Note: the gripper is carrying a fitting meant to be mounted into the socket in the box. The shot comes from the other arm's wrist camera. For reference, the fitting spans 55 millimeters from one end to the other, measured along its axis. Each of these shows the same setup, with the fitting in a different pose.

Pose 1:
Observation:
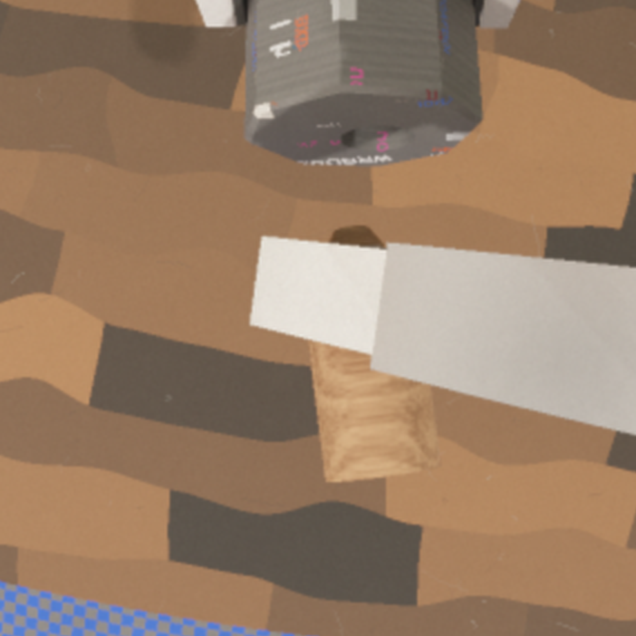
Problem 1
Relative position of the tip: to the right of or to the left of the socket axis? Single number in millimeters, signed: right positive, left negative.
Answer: -6.6

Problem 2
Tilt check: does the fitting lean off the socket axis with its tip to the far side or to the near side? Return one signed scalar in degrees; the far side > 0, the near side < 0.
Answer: 1.3
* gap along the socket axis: 19.5 mm

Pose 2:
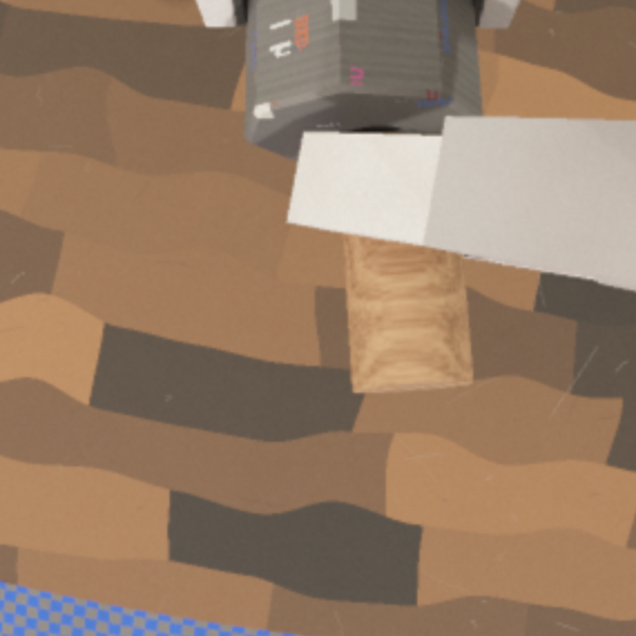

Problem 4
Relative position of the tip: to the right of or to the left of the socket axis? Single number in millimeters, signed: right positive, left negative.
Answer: 3.6

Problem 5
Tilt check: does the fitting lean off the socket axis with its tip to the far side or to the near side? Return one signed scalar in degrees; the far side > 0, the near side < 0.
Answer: 1.4
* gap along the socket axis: 0.7 mm

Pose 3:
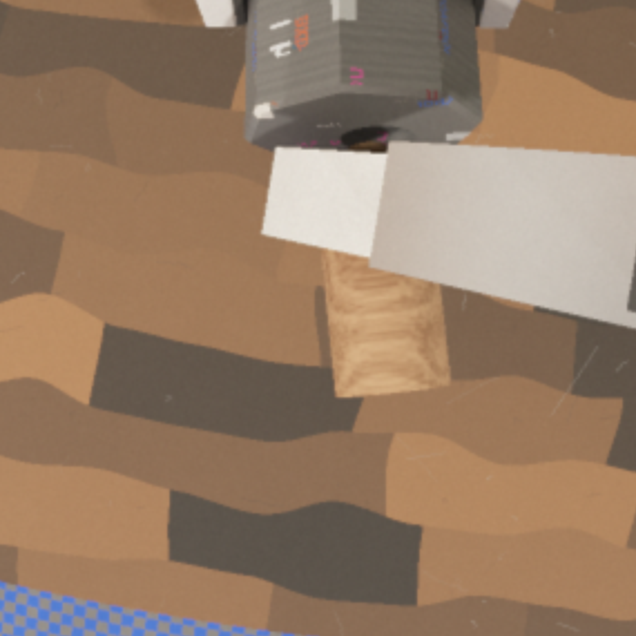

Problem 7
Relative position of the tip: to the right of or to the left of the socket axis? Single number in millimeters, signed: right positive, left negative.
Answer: -2.5

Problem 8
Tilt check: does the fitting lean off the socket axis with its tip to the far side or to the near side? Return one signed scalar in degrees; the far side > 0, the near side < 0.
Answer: -3.9
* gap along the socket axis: 1.2 mm

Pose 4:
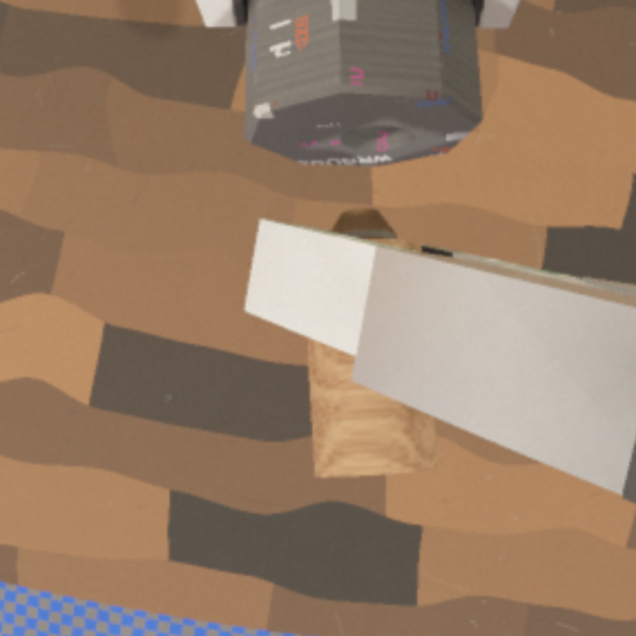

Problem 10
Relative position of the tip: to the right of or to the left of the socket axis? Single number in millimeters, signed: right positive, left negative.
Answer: -4.5

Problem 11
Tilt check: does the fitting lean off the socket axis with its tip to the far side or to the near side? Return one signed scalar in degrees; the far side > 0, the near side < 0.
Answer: 1.4
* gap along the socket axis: 18.2 mm

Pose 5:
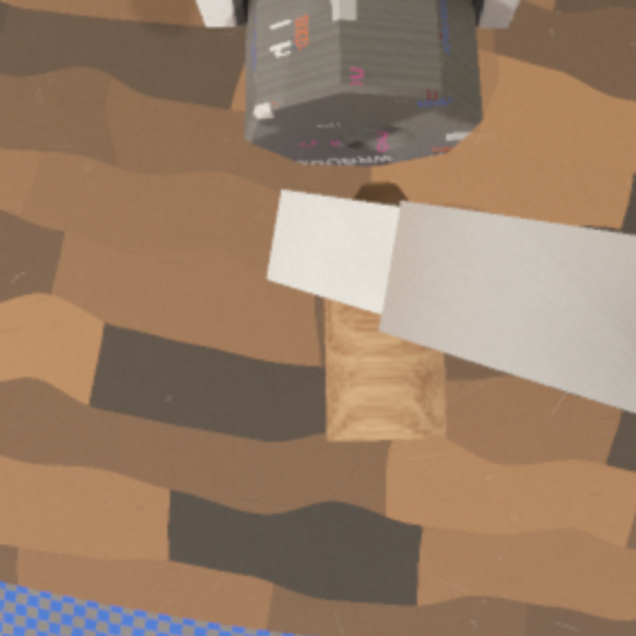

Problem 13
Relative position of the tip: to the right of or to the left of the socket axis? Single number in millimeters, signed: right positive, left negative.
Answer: 0.0

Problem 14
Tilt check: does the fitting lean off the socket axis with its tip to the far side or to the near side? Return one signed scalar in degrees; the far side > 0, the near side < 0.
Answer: 0.0
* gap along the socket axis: 11.3 mm

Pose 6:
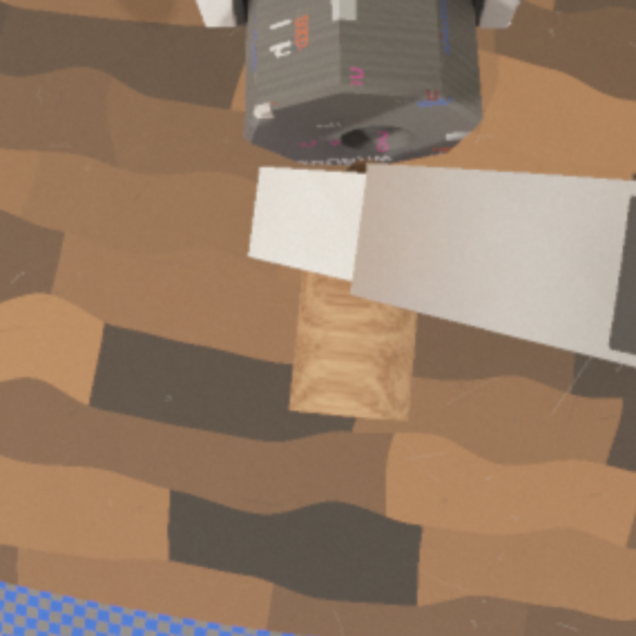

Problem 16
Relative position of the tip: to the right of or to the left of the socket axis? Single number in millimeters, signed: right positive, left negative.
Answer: -1.7

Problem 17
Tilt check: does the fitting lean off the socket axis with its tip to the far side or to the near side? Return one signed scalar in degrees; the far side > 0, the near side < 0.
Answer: -0.8
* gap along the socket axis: 6.5 mm

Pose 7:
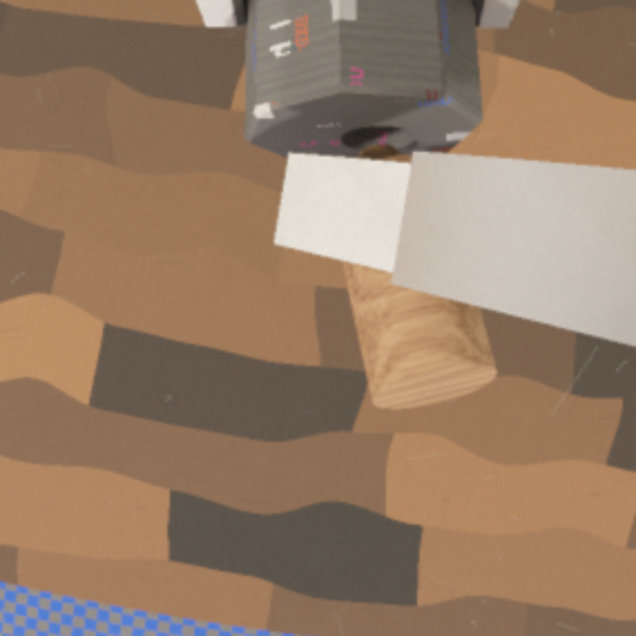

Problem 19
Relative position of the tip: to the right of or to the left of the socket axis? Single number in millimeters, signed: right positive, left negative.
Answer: -0.4

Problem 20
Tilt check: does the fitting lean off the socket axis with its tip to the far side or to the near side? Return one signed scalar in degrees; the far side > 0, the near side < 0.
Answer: 13.8
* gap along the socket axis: 3.8 mm

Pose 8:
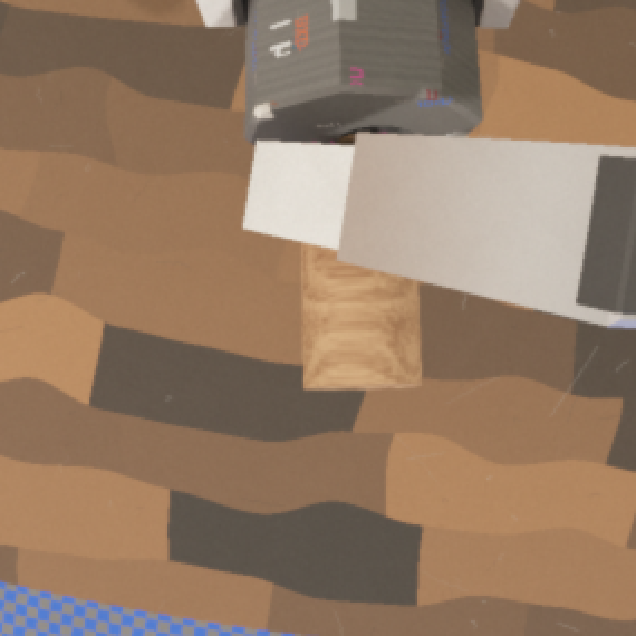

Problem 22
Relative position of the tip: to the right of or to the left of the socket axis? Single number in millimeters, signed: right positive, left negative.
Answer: -4.9

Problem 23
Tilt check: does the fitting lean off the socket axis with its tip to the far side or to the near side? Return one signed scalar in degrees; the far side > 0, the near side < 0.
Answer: 0.0
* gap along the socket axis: 0.1 mm
